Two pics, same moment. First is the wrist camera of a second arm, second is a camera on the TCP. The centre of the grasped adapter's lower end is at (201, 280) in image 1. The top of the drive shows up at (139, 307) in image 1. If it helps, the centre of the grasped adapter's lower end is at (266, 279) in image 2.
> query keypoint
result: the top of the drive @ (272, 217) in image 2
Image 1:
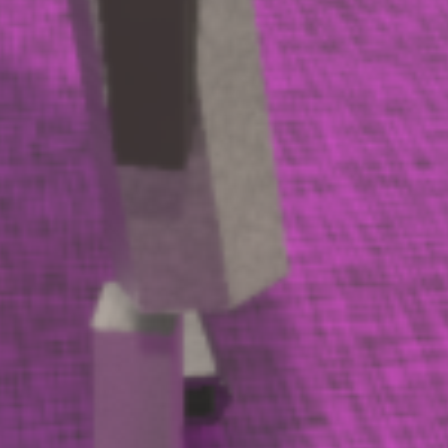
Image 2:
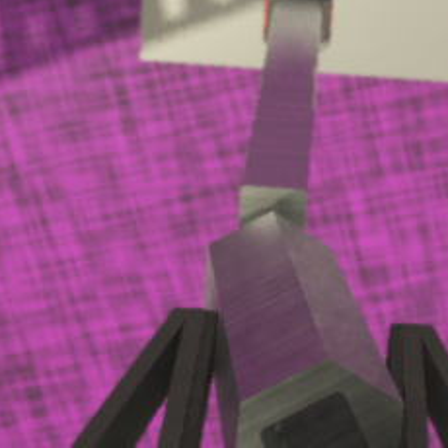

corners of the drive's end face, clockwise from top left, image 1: (106, 280), (185, 288), (173, 336), (90, 327)
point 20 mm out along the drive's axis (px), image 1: (139, 158)
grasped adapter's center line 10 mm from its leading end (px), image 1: (189, 199)
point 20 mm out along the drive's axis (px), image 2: (262, 294)
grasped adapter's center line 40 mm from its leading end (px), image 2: (307, 412)
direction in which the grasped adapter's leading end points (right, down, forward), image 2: [-0.17, -0.15, 0.97]
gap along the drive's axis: 4.7 mm
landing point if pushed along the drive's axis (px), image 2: (268, 261)
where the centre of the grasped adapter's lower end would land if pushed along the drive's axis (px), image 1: (200, 314)
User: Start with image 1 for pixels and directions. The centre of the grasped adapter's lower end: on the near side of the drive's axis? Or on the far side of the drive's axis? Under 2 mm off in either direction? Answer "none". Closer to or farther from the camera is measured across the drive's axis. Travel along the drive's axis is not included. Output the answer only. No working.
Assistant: none
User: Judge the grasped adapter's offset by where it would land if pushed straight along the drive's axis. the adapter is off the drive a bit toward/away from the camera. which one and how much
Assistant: toward, 1.2 mm
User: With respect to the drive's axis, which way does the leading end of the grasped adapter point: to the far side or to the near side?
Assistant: near side
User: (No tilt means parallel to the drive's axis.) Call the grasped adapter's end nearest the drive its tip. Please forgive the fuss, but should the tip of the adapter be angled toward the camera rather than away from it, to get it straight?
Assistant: No
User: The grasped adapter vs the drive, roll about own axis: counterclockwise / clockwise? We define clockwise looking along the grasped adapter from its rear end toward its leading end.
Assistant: counterclockwise
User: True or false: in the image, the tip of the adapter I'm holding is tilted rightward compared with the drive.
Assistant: True
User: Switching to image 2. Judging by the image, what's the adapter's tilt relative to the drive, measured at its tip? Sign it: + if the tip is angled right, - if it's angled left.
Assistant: -9°
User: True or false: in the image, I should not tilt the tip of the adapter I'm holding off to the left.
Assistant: True
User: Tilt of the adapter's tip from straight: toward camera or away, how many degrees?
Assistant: Away, 11°
